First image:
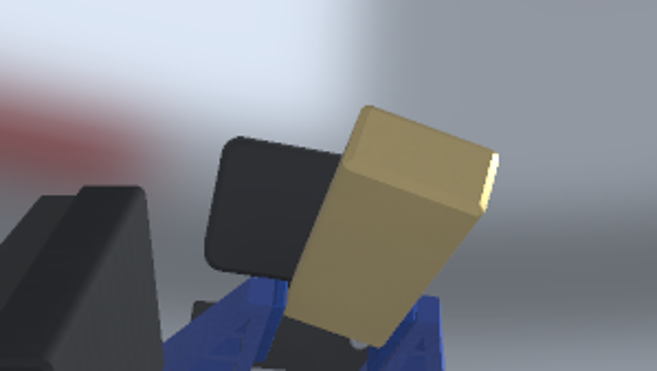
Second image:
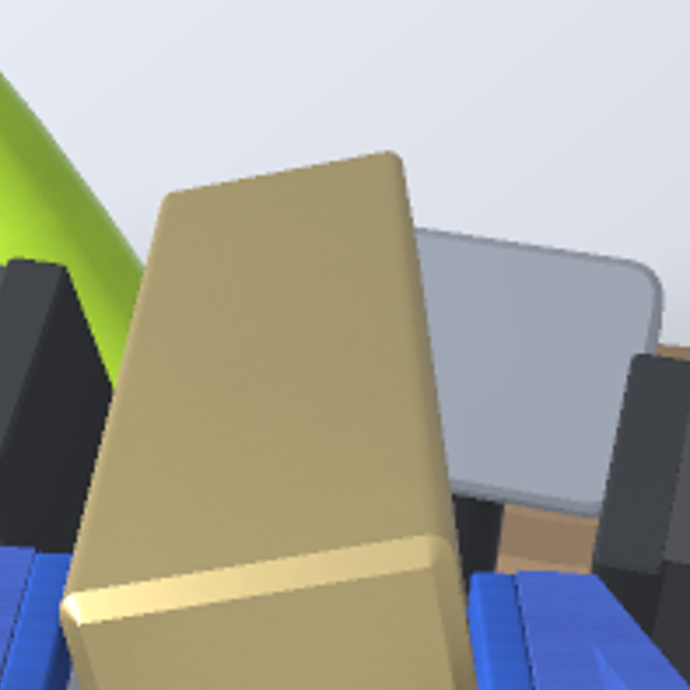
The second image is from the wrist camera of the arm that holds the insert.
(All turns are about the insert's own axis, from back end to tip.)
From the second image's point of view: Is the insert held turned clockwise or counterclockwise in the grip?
Counterclockwise

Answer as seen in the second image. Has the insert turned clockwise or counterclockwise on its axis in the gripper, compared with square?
Counterclockwise

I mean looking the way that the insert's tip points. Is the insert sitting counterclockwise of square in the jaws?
Yes

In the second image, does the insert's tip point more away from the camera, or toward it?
Away
